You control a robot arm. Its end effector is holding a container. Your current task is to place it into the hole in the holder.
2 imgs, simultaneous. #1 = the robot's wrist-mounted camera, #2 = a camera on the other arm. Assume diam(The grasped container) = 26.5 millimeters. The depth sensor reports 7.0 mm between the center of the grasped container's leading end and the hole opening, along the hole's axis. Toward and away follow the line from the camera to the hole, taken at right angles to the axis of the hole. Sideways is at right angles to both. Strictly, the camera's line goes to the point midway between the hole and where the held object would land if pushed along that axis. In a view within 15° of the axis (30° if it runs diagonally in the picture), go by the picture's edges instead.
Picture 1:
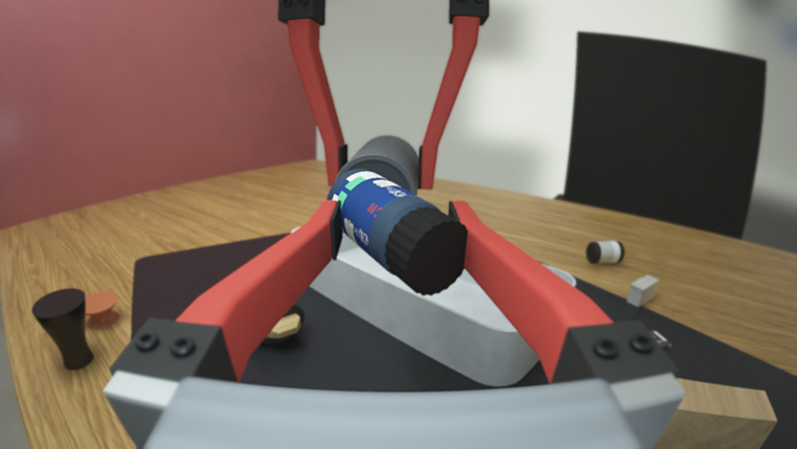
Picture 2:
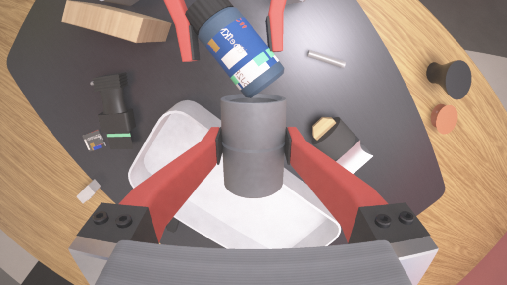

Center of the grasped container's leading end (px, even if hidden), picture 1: (354, 198)
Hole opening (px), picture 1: (374, 195)
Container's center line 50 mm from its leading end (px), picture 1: (426, 249)
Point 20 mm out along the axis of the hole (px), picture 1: (366, 211)
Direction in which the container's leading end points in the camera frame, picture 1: [-0.54, -0.37, 0.76]
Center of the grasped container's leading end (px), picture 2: (267, 85)
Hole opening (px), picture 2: (253, 97)
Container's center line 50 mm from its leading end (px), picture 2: (210, 15)
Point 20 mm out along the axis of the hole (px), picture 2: (253, 61)
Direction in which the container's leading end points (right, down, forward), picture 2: [0.61, 0.77, 0.20]
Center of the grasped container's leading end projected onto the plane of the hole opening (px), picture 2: (266, 98)
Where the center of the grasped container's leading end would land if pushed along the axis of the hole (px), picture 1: (357, 193)
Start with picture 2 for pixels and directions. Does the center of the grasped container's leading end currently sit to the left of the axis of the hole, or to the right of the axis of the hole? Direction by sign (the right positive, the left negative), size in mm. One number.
7.3
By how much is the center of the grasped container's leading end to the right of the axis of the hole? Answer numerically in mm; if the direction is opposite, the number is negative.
7.3
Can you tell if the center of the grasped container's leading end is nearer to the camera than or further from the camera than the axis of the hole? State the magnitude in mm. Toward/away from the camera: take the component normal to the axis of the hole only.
Nearer, 0.5 mm
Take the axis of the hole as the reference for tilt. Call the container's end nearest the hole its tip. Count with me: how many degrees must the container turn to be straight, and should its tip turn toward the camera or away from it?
3 degrees, away from the camera.
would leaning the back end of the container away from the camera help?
no
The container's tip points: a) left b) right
b
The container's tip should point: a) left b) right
a
